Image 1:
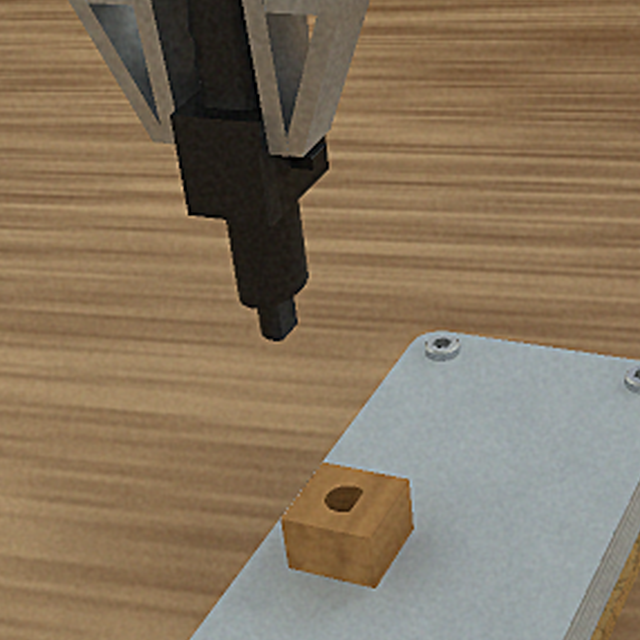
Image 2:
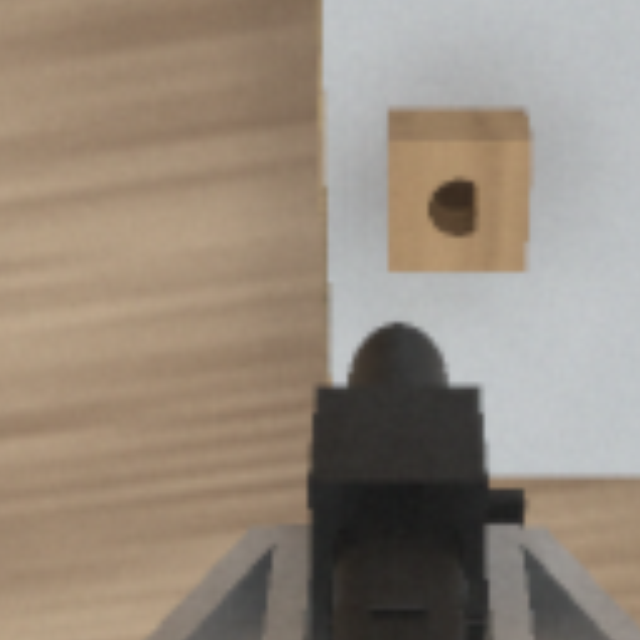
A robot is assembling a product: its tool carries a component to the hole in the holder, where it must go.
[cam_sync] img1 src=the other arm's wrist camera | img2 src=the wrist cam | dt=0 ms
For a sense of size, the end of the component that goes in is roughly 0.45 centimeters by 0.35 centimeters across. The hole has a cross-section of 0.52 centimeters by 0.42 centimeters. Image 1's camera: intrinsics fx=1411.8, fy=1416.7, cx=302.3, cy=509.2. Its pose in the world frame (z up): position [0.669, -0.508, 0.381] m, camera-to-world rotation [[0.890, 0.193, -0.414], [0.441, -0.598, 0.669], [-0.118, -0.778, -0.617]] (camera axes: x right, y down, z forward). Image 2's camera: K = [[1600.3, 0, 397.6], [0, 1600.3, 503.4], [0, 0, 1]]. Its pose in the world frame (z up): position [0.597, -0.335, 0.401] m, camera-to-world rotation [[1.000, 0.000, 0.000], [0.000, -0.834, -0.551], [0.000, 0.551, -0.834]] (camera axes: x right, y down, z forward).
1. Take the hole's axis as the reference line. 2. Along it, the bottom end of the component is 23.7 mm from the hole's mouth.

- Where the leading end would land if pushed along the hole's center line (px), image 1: (305, 495)
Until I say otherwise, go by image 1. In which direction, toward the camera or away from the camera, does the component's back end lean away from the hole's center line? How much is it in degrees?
0°
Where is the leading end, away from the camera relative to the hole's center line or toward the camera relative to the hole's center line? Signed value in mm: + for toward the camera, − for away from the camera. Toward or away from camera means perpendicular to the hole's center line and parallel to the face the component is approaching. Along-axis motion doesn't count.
-1.8
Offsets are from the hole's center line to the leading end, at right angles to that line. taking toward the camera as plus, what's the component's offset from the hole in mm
-1.8 mm
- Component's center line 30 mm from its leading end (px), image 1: (242, 74)
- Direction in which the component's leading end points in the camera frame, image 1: [0.12, 0.78, 0.62]
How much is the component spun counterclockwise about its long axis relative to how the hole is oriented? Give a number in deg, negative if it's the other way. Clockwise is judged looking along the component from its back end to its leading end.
0
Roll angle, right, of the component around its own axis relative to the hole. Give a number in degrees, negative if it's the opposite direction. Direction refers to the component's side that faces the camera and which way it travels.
0
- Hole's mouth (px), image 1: (345, 498)
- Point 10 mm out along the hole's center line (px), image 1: (337, 432)
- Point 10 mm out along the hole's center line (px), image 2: (462, 258)
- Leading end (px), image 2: (398, 349)
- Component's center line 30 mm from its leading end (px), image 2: (398, 598)
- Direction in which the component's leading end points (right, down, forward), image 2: [0.00, -0.55, 0.83]
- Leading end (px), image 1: (280, 330)
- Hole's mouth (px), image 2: (458, 208)
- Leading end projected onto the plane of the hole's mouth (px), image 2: (398, 218)
